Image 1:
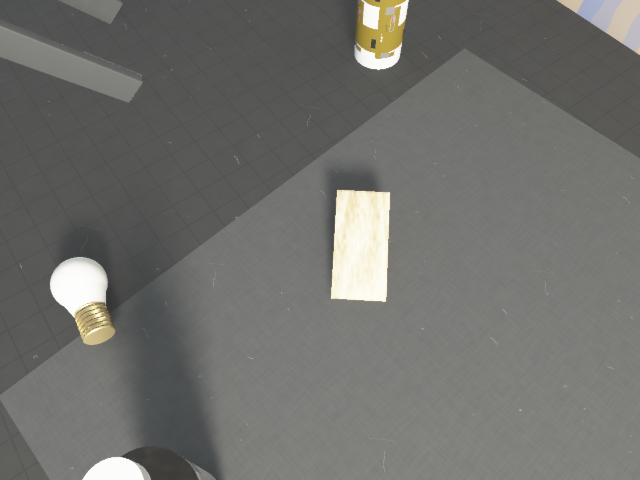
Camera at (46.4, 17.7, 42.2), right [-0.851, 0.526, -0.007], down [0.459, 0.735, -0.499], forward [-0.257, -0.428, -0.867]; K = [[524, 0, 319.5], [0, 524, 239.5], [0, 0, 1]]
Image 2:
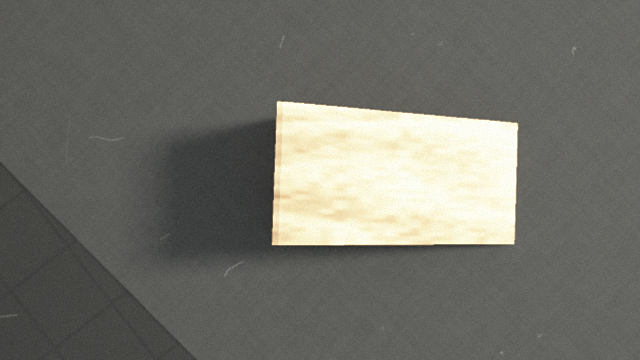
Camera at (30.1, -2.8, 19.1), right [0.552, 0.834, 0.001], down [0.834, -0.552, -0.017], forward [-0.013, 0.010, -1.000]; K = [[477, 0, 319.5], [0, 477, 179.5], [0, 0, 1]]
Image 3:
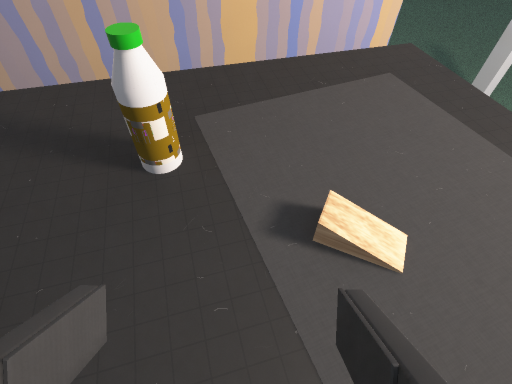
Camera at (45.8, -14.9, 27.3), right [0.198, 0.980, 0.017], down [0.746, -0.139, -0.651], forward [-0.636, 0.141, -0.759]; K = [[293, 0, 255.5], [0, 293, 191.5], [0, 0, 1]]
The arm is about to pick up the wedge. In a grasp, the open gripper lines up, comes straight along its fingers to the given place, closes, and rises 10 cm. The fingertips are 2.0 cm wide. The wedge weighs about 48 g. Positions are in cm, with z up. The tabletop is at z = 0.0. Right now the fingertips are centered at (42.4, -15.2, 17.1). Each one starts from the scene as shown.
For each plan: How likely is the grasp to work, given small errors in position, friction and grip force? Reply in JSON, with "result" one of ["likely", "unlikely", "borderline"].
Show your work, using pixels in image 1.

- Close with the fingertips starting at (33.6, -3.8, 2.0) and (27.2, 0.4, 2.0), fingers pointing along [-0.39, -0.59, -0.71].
Open fingertips: (318, 222) and (403, 223)
Their height above the table: 2.0 cm
Way in: clear.
The fingers overlap it by 1.1 cm from their tips.
Width at the pads: 4.7 cm
Once gripped, the pads press on it head-on.
Weight: about 48 g
Center of mass: (361, 235)
The pads can hold that.
Answer: {"result": "likely"}

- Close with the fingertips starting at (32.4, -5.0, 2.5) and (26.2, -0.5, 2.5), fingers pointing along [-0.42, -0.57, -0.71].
Open fingertips: (322, 204) and (407, 209)
Their height above the table: 2.5 cm
Way in: clear.
The fingers overlap it by 1.1 cm from their tips.
Width at the pads: 4.7 cm
Once gripped, the pads press on it head-on.
Weight: about 48 g
Center of mass: (361, 235)
The pads can hold that.
Answer: {"result": "likely"}

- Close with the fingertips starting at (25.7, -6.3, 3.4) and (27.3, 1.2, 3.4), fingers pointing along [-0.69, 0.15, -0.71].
Open fingertips: (376, 157) and (410, 222)
Their height above the table: 3.4 cm
Way in: clear.
The fingers overlap it by 0.9 cm from their tips.
They meet a corner or a slope.
That's too steep for friction to hold.
Answer: {"result": "unlikely"}

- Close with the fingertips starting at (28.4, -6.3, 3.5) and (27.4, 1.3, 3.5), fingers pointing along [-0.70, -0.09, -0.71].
Open fingertips: (352, 168) and (410, 223)
Their height above the table: 3.5 cm
Way in: clear.
The fingers overlap it by 0.6 cm from their tips.
They meet a corner or a slope.
That's too steep for friction to hold.
Answer: {"result": "unlikely"}

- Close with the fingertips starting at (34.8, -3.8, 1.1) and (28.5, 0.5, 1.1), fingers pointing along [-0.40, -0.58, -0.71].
Open fingertips: (306, 232) and (391, 236)
Their height above the table: 1.1 cm
Way in: clear.
The fingers overlap it by 1.7 cm from their tips.
Width at the pads: 4.7 cm
Once gripped, the pads press on it head-on.
Weight: about 48 g
Center of mass: (361, 235)
The pads can hold that.
Answer: {"result": "likely"}
